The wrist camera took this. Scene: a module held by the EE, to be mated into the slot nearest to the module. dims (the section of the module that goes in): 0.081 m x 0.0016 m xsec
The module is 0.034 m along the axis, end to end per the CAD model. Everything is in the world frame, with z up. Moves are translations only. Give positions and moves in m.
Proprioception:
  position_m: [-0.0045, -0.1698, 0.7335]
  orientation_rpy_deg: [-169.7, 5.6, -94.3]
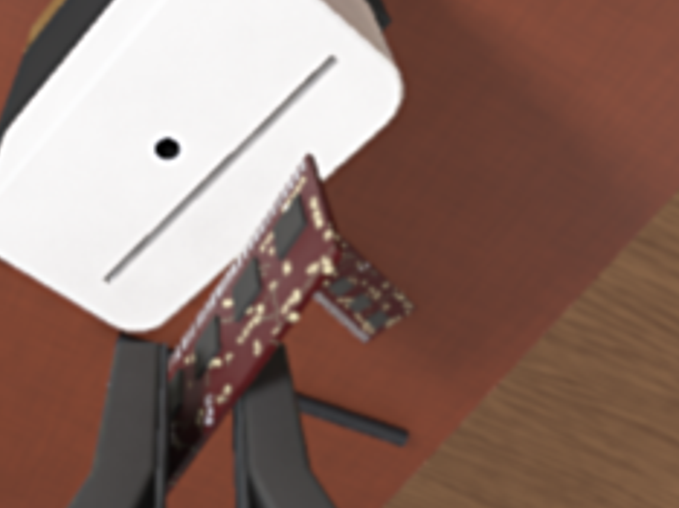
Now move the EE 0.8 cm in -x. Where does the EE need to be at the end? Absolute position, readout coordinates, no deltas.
[-0.0125, -0.1698, 0.7335]
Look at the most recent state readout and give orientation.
[-169.7, 5.6, -94.3]
